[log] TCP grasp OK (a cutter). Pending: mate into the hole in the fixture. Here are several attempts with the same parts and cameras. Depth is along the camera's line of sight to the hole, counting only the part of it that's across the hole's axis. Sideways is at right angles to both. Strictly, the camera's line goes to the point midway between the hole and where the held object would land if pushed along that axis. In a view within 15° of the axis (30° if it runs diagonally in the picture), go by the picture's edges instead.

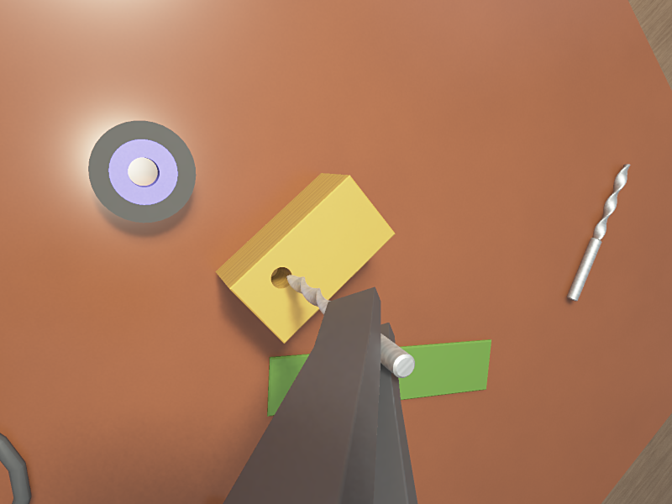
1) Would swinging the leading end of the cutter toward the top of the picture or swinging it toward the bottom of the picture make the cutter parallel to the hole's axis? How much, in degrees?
down, 3 degrees
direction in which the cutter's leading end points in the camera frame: [-0.40, -0.22, 0.89]

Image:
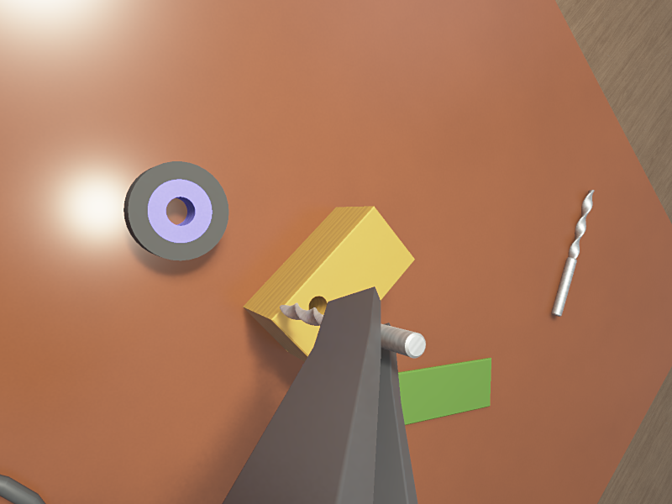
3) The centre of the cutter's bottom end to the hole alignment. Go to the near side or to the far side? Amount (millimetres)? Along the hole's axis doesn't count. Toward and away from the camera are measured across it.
far side, 12 mm
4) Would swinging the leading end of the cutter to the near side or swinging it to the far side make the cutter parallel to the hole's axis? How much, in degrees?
near side, 2 degrees
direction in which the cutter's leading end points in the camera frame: [-0.47, -0.02, 0.89]

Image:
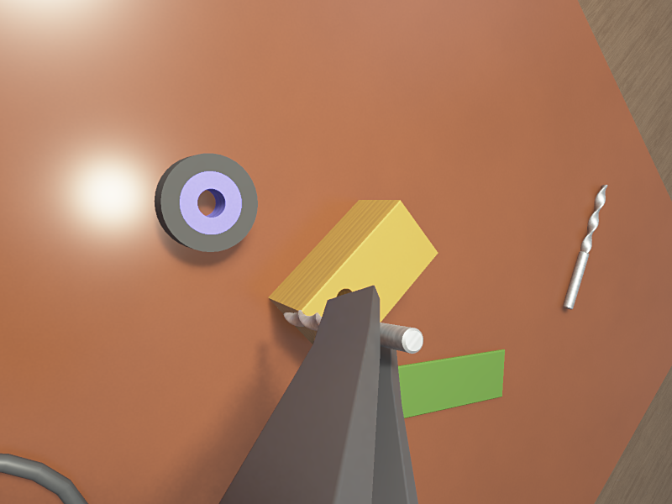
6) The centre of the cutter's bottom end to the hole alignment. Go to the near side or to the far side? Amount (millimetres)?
far side, 17 mm
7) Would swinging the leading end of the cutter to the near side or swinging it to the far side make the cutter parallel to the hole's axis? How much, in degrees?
near side, 6 degrees
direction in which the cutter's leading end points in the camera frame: [-0.44, 0.03, 0.90]

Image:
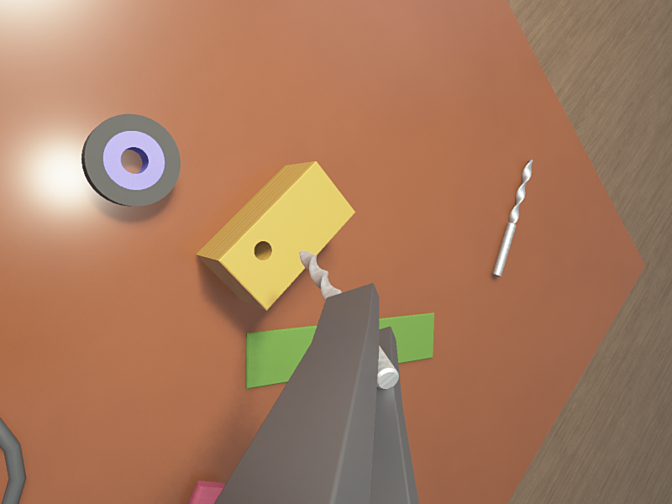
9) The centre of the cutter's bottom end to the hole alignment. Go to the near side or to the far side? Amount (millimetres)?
near side, 2 mm
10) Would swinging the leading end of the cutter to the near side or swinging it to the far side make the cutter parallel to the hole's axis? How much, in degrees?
near side, 10 degrees
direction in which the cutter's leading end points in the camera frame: [-0.29, -0.37, 0.88]

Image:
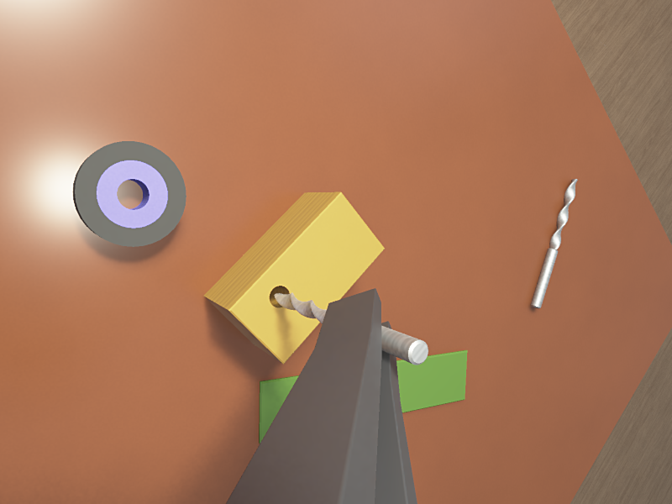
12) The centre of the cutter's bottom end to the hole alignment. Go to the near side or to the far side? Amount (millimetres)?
0 mm
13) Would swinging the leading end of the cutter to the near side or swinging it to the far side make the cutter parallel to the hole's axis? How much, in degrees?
0 degrees
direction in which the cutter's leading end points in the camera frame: [-0.50, -0.10, 0.86]

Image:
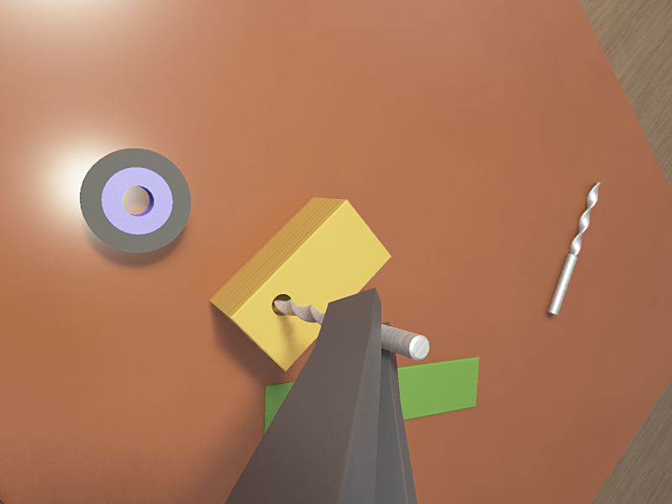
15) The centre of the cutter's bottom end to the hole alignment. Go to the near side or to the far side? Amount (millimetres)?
far side, 1 mm
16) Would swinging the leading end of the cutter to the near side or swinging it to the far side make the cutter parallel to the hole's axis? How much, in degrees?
far side, 1 degree
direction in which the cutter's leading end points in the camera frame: [-0.50, -0.05, 0.86]

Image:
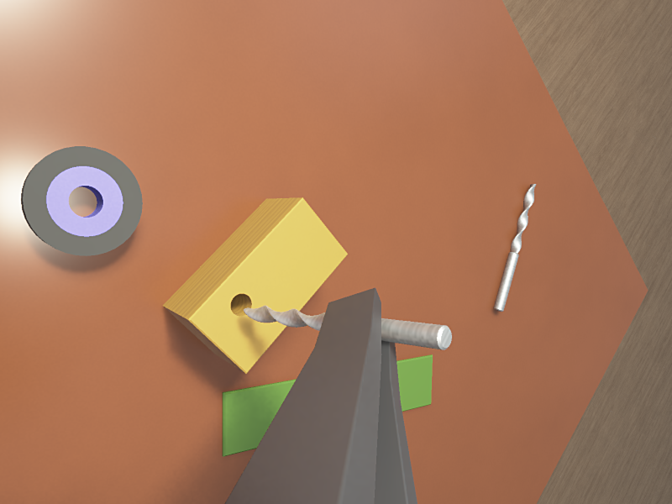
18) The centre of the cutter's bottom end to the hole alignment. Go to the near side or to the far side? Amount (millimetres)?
near side, 1 mm
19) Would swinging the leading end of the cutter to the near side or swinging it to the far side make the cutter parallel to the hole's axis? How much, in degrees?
far side, 9 degrees
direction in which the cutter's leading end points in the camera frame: [-0.71, 0.00, 0.70]

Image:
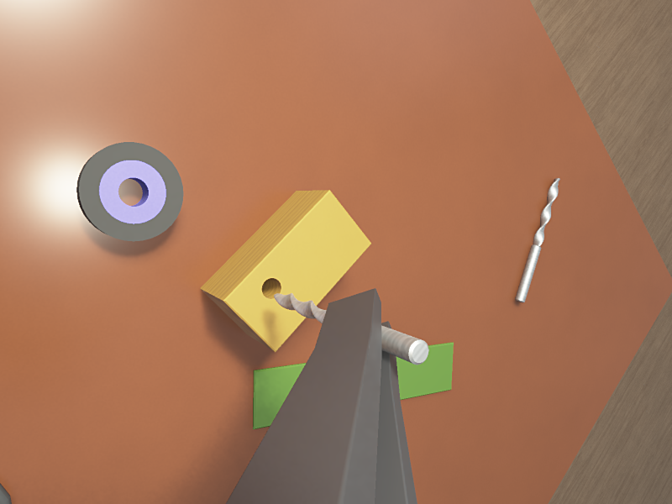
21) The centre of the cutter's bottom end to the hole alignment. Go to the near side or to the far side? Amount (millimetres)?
far side, 2 mm
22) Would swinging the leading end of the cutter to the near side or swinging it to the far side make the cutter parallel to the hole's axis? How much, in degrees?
0 degrees
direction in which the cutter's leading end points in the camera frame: [-0.50, -0.09, 0.86]
